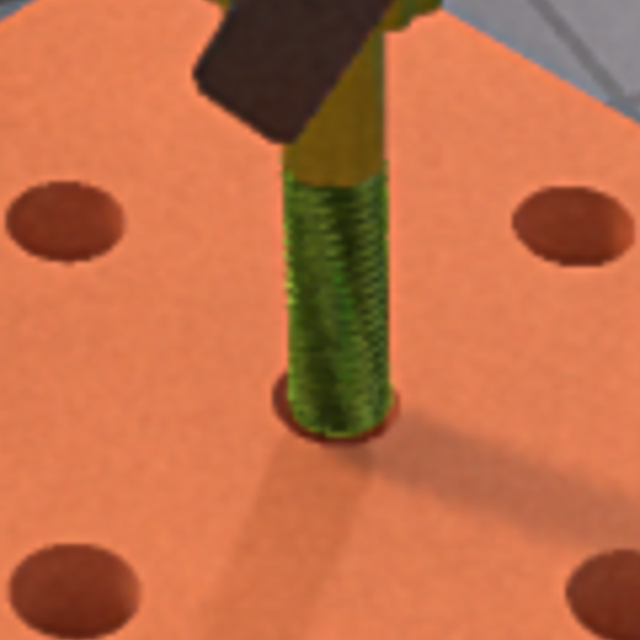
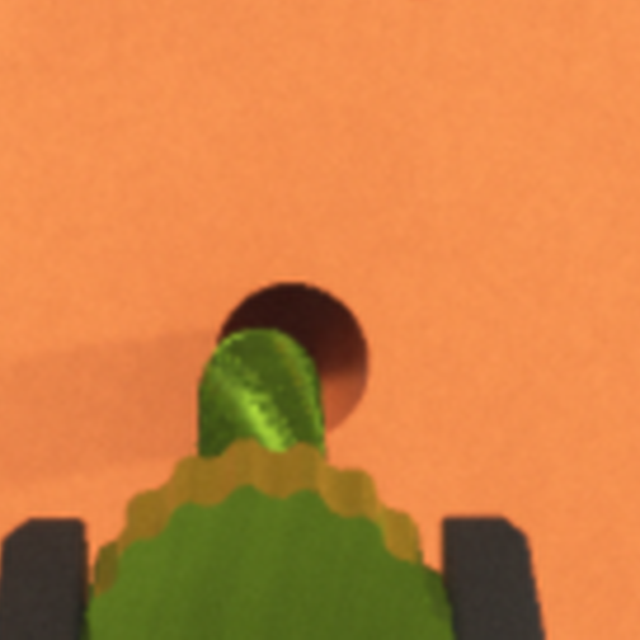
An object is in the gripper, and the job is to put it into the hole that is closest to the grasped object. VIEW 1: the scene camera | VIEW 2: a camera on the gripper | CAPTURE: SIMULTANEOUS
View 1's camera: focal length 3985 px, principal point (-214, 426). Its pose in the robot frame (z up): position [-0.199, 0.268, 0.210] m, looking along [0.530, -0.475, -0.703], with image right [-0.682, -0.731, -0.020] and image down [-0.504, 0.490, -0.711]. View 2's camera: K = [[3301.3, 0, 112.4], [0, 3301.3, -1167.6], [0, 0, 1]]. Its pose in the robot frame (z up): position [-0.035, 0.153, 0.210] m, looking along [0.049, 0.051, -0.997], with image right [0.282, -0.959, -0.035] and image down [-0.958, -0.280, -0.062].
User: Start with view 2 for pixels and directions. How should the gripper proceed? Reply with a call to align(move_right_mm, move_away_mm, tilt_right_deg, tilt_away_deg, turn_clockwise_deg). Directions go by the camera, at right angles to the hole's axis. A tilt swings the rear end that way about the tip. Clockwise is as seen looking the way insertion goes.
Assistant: align(1.6, -0.8, 0, 6, 0)
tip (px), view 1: (340, 405)
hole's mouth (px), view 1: (335, 400)
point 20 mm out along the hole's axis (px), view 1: (363, 142)
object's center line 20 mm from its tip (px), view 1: (333, 135)
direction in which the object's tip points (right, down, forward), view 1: [0.11, 0.74, 0.66]
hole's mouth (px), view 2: (292, 361)
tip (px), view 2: (260, 391)
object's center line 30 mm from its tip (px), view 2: (265, 621)
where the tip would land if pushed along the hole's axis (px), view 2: (259, 380)
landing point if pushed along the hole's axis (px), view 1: (338, 422)
